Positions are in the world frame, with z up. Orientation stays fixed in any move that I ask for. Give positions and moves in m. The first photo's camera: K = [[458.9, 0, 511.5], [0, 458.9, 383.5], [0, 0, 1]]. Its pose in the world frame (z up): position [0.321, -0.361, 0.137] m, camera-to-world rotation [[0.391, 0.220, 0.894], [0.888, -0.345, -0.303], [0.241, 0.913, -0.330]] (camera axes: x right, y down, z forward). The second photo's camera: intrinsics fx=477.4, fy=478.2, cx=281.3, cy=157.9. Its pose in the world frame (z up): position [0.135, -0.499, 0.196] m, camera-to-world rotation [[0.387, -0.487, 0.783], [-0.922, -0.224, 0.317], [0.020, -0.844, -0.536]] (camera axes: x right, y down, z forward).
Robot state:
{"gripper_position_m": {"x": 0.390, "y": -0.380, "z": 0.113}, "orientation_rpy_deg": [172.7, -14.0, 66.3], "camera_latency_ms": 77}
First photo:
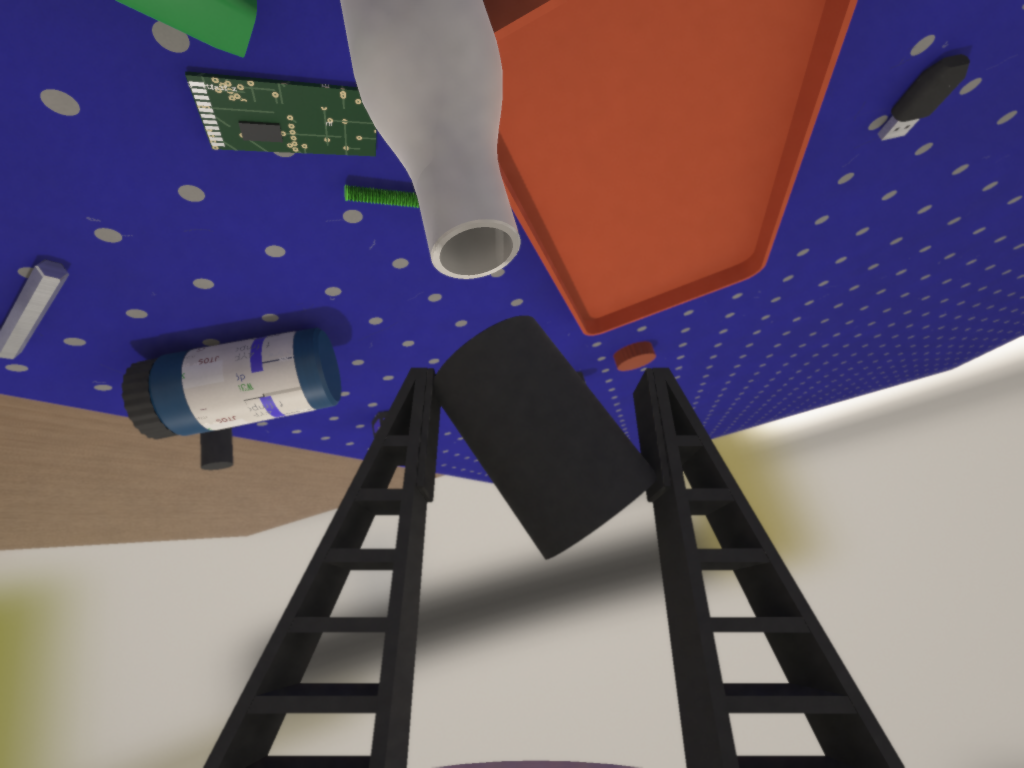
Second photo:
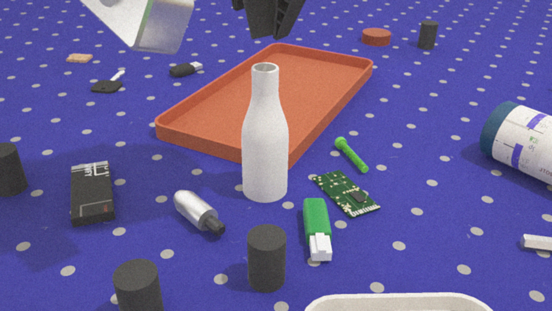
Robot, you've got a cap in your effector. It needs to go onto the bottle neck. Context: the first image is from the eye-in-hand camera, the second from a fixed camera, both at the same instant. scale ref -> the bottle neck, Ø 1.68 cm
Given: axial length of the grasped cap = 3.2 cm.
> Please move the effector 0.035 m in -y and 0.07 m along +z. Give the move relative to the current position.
{"x": 0.000, "y": -0.035, "z": 0.070}
